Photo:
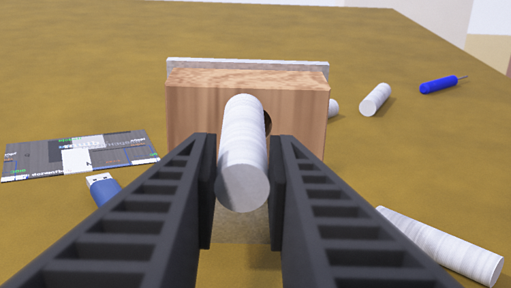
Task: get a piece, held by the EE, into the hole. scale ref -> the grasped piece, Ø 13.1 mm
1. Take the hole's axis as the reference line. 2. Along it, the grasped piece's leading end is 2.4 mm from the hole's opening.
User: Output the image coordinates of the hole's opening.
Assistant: x=251, y=125
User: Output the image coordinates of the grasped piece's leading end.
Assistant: x=243, y=112
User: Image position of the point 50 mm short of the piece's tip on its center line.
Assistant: x=242, y=180
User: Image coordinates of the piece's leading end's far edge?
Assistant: x=243, y=130
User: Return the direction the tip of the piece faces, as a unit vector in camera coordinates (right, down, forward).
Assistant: [0.00, -0.41, 0.91]
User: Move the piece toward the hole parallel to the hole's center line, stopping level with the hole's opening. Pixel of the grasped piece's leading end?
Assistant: x=244, y=110
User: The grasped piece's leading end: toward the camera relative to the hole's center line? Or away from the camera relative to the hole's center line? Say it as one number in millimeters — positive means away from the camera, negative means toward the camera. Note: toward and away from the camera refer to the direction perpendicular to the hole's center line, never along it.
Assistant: -6
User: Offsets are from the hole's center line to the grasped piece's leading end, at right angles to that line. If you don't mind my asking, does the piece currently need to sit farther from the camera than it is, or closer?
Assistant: farther
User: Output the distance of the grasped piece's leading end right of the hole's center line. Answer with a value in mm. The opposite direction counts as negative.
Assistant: -2
